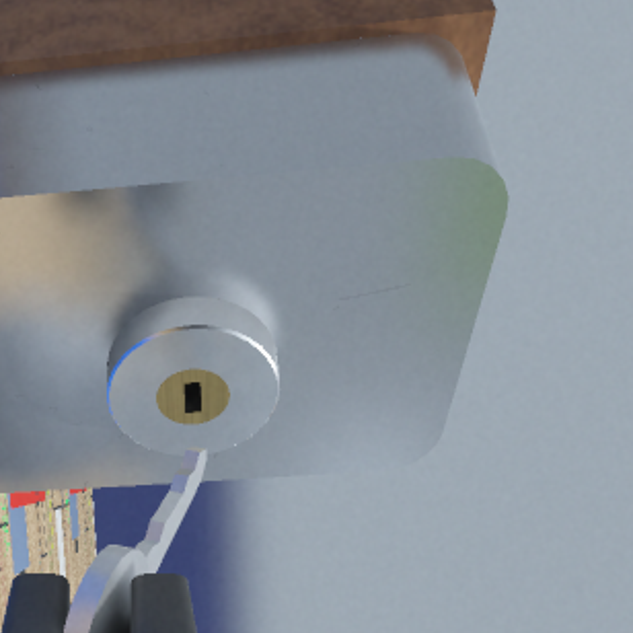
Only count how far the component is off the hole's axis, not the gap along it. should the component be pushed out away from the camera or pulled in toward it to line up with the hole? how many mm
pulled in toward the camera, 1.1 mm
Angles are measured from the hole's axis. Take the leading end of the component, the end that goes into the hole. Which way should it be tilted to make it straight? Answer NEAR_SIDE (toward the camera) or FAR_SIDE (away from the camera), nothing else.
NEAR_SIDE
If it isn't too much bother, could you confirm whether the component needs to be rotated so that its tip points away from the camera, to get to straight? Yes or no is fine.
No
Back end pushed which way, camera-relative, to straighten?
Away from the camera.
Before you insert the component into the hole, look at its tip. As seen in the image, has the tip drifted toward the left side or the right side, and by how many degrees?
The right side, 20.7 degrees
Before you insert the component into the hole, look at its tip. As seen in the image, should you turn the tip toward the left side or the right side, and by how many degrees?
The left side, 20.7 degrees
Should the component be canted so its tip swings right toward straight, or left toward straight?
Left
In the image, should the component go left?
Yes
